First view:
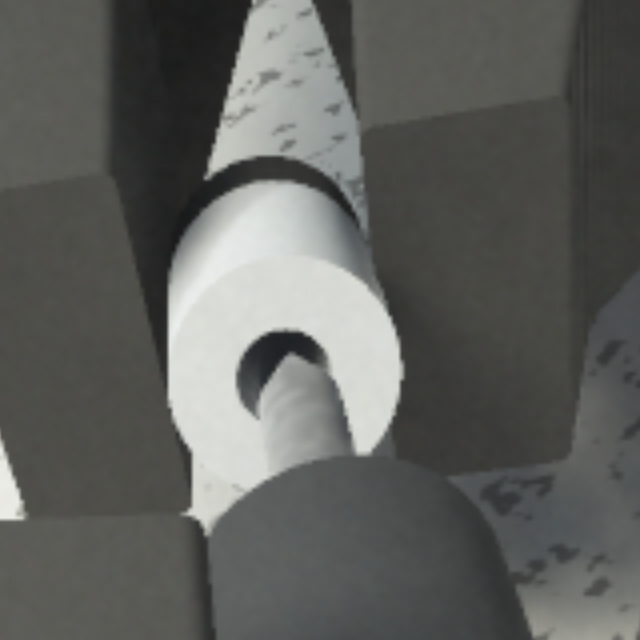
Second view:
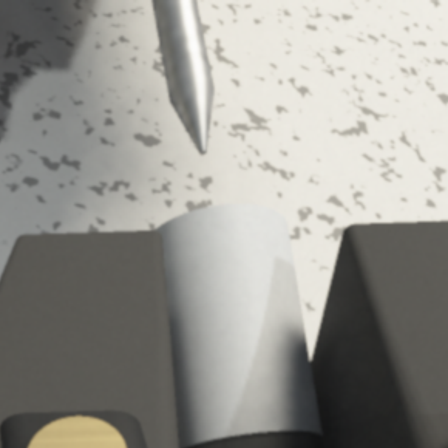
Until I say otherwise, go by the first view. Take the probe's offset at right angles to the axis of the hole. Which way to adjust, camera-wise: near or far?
Far.
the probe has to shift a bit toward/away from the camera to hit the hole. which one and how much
away, 2.5 mm
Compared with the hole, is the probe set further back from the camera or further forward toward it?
Further forward
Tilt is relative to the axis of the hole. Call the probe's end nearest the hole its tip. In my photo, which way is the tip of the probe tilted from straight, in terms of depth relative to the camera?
Toward the camera
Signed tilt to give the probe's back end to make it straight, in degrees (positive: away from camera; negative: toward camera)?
-5°
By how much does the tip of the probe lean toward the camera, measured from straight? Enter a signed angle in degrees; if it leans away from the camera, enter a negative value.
5°
